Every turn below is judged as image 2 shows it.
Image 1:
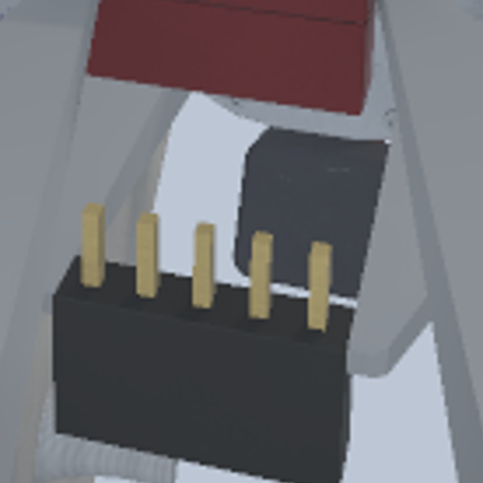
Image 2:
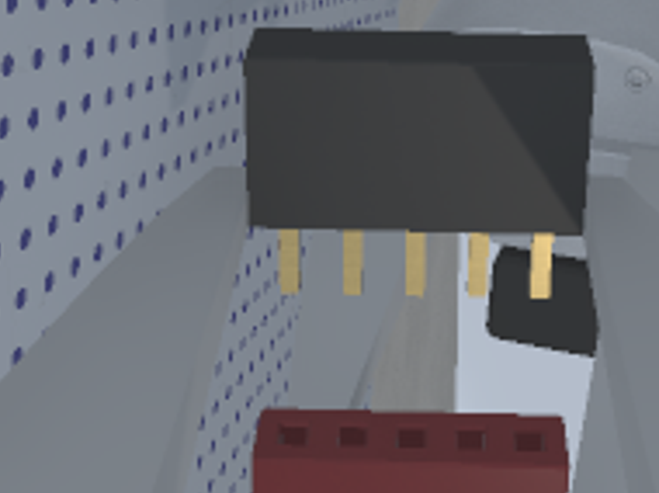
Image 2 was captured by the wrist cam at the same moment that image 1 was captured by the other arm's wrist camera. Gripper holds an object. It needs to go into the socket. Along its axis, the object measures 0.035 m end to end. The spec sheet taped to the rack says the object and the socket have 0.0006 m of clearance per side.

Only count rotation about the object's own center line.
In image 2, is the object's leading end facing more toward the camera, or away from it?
away
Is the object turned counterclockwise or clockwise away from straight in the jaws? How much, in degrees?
0.0°
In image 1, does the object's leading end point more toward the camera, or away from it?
toward
